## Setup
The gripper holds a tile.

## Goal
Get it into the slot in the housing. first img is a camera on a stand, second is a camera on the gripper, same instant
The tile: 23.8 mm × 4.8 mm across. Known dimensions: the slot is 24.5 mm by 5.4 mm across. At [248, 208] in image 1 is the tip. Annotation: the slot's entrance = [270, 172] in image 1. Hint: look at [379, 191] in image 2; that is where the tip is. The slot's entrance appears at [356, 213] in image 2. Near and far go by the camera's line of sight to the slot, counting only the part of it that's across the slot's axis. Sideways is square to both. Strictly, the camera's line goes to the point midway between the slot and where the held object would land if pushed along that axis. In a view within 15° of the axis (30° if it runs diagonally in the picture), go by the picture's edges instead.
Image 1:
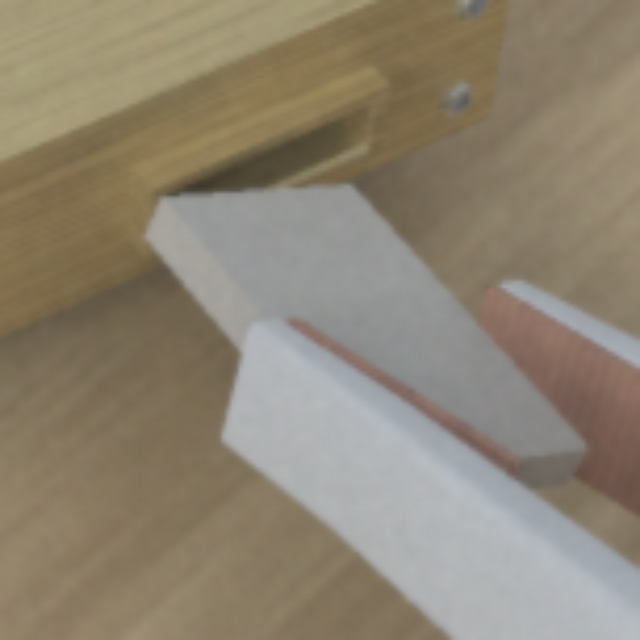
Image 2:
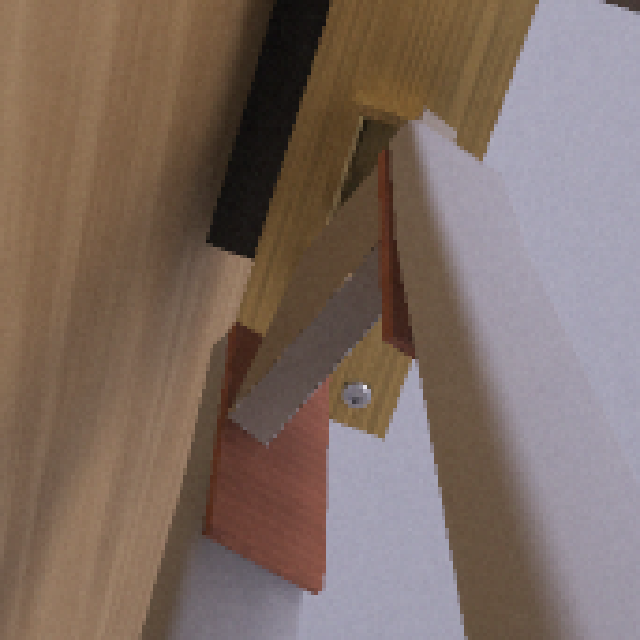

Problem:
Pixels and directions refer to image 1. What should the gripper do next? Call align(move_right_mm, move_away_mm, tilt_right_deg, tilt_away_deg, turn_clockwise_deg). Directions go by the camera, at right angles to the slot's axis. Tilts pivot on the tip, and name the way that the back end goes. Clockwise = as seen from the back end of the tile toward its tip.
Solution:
align(4.0, 5.1, 3, 2, -21)
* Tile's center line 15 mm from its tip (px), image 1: [332, 305]
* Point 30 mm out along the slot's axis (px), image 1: [456, 357]
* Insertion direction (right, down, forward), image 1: [-0.52, -0.66, 0.55]
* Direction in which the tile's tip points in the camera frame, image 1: [-0.47, -0.68, 0.56]
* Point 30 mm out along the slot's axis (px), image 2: [308, 335]
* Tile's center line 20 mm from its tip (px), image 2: [354, 259]
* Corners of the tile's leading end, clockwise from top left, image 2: [425, 106], [457, 131], [335, 273], [305, 249]
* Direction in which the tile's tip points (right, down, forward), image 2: [0.15, -0.23, 0.96]
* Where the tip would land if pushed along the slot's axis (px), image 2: [385, 175]
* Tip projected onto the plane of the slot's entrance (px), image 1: [220, 180]
